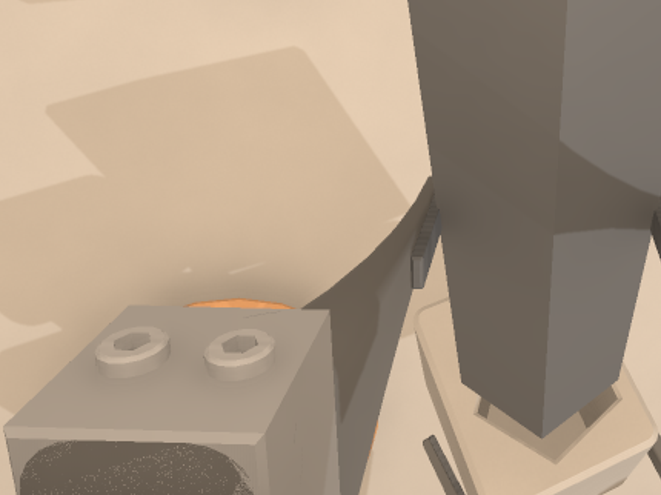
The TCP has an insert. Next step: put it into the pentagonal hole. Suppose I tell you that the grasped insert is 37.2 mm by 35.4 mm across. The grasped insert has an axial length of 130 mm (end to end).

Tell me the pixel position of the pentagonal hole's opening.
(545, 381)
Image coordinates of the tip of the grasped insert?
(539, 359)
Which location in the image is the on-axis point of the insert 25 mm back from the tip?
(541, 309)
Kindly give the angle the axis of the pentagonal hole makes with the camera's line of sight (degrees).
17°
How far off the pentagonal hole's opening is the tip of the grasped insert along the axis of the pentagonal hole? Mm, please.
24 mm
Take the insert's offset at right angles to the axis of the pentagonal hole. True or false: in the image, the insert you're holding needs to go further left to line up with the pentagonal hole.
False
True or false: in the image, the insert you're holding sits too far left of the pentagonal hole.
True
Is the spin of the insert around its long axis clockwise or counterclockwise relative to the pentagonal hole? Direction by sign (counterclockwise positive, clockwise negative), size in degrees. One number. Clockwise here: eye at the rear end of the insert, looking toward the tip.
-5
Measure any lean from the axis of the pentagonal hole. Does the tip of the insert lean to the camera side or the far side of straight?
It leans to the camera side, by 6°.
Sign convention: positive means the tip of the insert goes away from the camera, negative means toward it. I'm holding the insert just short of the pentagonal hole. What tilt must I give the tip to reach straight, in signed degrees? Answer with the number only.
6
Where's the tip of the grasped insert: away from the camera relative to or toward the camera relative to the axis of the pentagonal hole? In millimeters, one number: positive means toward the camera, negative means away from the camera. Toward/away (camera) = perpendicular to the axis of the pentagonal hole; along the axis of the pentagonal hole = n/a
2
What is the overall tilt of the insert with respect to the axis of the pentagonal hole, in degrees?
7°
